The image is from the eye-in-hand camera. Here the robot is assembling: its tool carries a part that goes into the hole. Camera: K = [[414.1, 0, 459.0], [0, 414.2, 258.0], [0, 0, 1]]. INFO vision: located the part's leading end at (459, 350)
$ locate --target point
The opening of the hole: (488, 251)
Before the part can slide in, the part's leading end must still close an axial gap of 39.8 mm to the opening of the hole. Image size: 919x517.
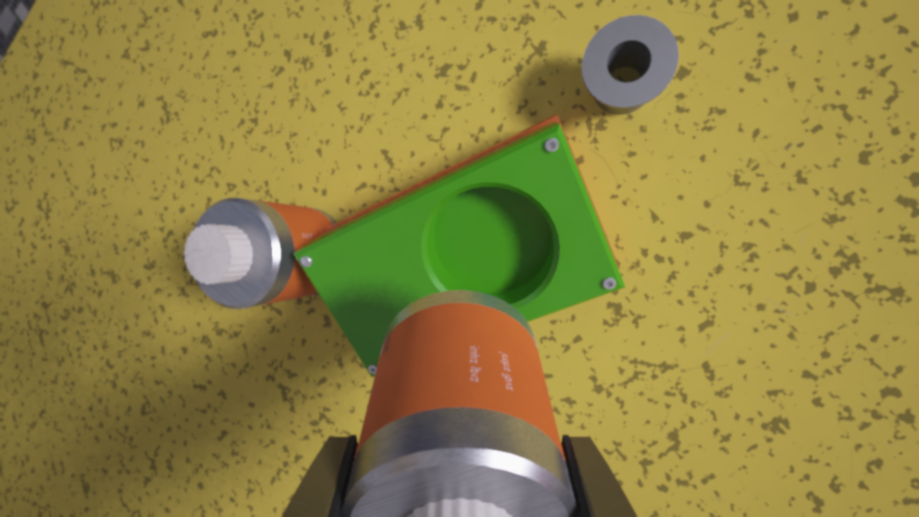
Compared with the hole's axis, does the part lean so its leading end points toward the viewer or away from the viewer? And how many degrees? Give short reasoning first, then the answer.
Leading end at (459, 350)
50 mm back along its center line: (459, 490)
If it were straight, that would be at (429, 468)
The difference has a component of 17.4 px away from the viewer
At about 3.1 px/mm, that's 17.4 / 3.1 = 5.6 mm
Its rear end leans asin(5.6 / 50) = 6° that way, so its leading end points toward the viewer
Final answer: Toward, 6 degrees
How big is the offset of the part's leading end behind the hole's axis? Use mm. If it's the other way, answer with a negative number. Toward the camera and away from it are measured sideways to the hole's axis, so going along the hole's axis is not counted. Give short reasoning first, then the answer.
Leading end at (459, 350), hole at (488, 251)
Gap along the axis ≈ 39.8 mm
Pushed straight in, it lands at (472, 299)
Its miss has a component of 50.9 px away from the viewer
Scale that way ≈ 2.16 px/mm
Offset = 50.9 / 2.16 = 23.6 mm
Final answer: 23.6
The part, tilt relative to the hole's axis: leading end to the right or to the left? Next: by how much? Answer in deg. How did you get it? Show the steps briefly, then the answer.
Leading end at (459, 350)
50 mm back along its center line: (459, 490)
If it were straight, that would be at (429, 468)
The difference has a component of 35.4 px to the right
At about 4.23 px/mm, that's 35.4 / 4.23 = 8.4 mm
Its rear end leans asin(8.4 / 50) = 10° that way, so its leading end points to the left
Final answer: Left, 10 degrees
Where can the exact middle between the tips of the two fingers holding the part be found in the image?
(459, 449)
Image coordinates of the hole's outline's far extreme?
(475, 306)
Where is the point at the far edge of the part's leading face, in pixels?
(446, 398)
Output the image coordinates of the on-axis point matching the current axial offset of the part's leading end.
(479, 291)
